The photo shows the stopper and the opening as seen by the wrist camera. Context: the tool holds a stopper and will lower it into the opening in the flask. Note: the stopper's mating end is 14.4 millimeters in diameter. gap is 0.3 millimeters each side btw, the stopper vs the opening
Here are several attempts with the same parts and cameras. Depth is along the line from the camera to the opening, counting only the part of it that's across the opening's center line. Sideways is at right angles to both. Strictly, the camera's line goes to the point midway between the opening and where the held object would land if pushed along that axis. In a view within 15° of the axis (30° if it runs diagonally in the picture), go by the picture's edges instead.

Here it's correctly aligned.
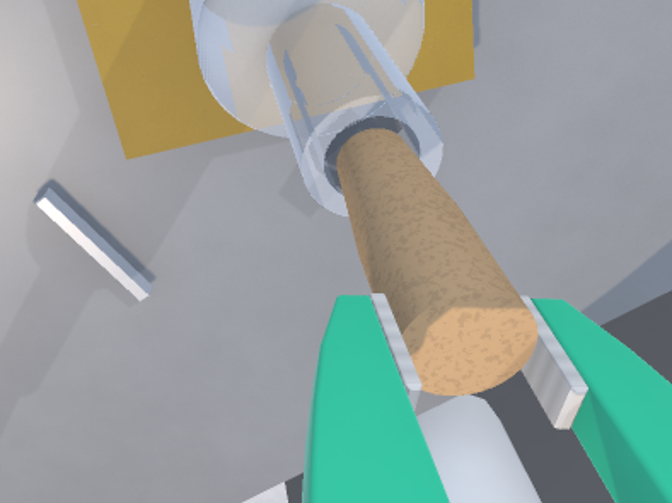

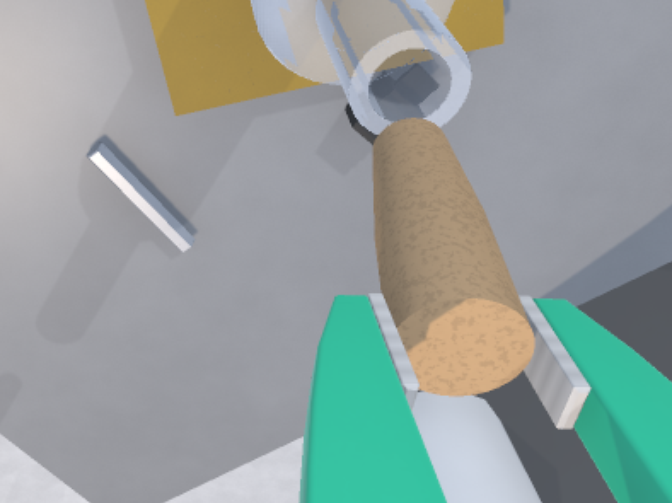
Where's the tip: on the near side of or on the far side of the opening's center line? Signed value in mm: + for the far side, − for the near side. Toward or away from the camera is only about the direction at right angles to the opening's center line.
-5.2
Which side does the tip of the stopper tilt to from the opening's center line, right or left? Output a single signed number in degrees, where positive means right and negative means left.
6
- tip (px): (409, 149)
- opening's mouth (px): (409, 86)
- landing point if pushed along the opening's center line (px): (373, 78)
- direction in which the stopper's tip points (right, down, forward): [0.15, -0.59, 0.79]

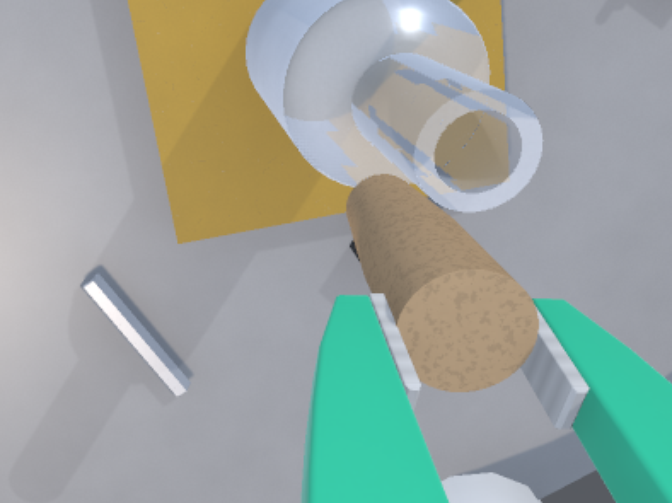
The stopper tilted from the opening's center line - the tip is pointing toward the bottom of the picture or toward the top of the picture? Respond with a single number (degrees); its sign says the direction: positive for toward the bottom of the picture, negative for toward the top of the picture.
0
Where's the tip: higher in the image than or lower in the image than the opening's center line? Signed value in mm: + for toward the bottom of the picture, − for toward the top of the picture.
6.1
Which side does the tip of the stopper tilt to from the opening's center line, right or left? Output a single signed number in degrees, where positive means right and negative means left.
3
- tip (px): (380, 206)
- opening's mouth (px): (477, 152)
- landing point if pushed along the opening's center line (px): (362, 185)
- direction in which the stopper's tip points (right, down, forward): [0.08, -0.34, 0.94]

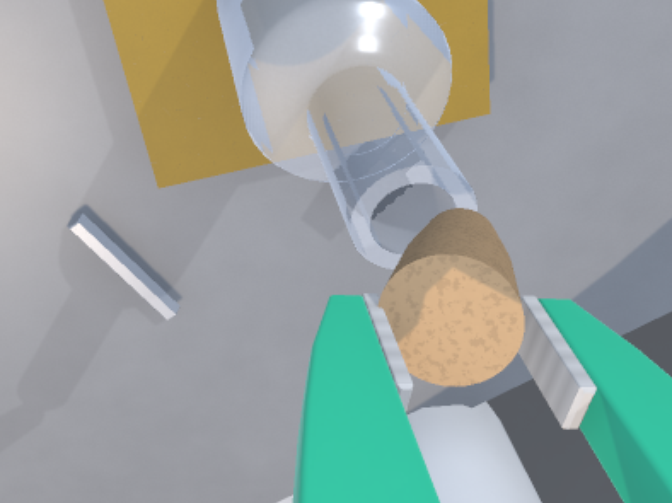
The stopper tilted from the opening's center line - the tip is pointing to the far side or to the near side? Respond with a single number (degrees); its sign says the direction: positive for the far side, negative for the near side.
30
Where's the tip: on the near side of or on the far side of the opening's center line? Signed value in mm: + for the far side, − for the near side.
-1.2
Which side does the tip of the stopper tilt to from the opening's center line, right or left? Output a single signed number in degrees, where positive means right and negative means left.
8
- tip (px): (459, 242)
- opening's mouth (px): (413, 219)
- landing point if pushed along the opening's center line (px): (436, 202)
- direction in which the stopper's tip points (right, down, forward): [0.40, -0.18, 0.90]

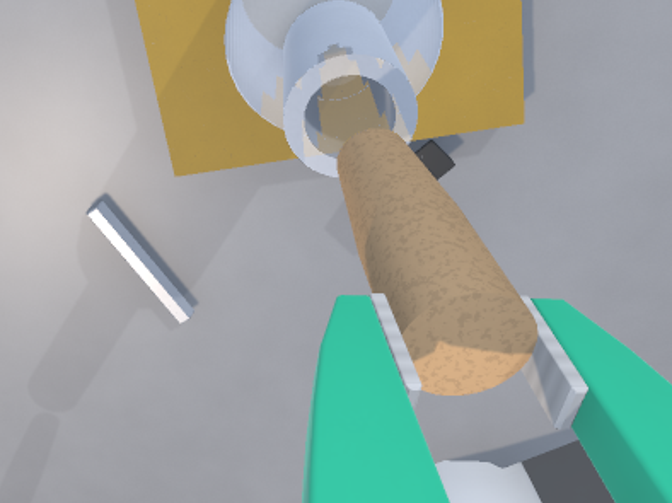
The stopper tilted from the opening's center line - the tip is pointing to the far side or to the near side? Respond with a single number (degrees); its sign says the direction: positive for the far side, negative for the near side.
-9
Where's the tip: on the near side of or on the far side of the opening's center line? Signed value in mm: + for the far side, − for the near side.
3.8
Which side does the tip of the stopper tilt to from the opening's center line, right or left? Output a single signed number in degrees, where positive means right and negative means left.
-6
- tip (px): (371, 160)
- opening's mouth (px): (349, 118)
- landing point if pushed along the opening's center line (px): (365, 136)
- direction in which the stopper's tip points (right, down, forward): [0.02, -0.55, 0.84]

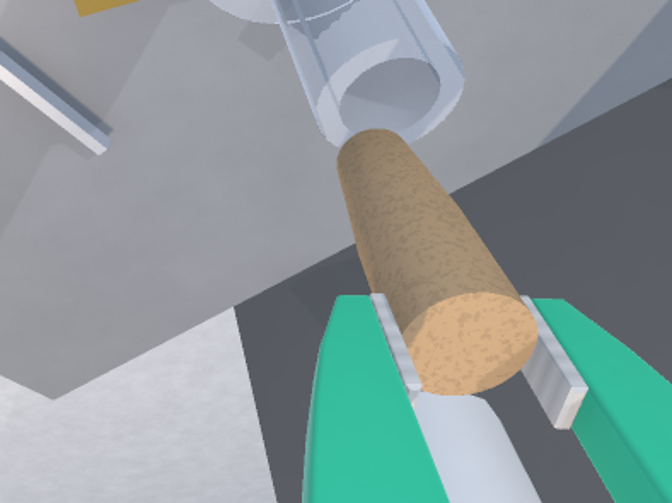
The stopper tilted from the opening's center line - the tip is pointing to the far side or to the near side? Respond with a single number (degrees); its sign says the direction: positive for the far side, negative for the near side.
17
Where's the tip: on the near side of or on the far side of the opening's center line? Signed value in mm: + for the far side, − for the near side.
9.0
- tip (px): (371, 160)
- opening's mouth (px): (389, 99)
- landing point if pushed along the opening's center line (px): (368, 152)
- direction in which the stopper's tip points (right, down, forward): [0.02, -0.55, 0.84]

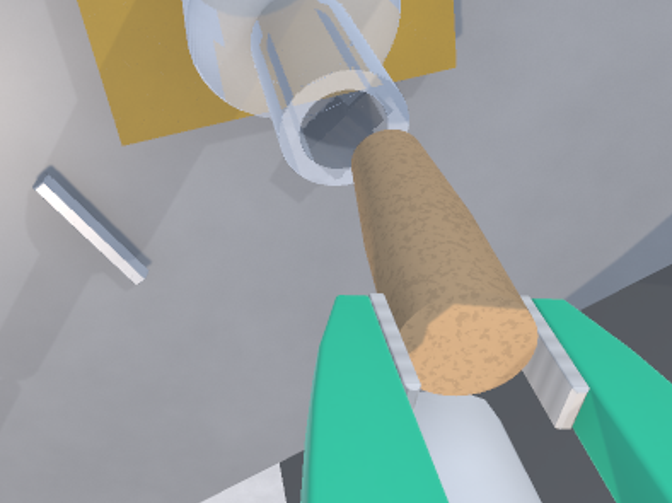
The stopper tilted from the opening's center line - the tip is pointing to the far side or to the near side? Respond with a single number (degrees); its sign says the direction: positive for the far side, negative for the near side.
2
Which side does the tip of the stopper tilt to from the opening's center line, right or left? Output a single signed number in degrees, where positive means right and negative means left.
3
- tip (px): (387, 160)
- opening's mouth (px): (343, 130)
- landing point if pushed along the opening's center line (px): (368, 126)
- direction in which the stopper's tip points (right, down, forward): [0.07, -0.54, 0.84]

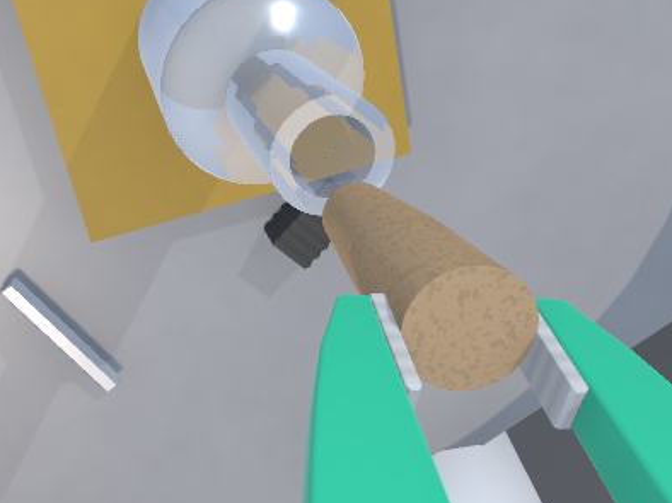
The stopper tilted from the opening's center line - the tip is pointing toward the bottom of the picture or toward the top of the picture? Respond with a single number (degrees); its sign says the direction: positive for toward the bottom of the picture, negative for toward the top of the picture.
4
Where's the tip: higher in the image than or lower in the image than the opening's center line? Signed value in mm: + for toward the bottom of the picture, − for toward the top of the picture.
6.5
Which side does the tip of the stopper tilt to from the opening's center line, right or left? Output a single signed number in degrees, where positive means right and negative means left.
3
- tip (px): (355, 214)
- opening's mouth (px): (332, 156)
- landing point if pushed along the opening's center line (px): (335, 192)
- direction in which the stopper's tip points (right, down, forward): [-0.02, -0.31, 0.95]
